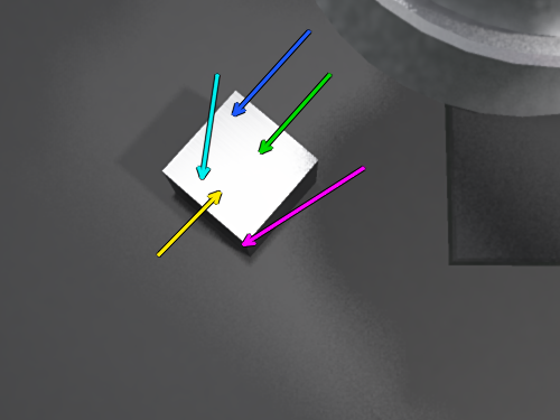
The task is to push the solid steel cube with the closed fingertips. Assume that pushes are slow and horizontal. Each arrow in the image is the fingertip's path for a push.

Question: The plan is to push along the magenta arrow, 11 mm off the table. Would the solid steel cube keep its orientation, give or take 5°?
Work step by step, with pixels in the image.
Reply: The push goes from (363, 168) to (244, 244).
In the image, it goes mostly left.
The center of mass is at (243, 176). Projected to the push's height, it's at (244, 181).
The push's line passes below the center of mass.
Pushing left, below the center of mass, turns it clockwise.
Answer: No.
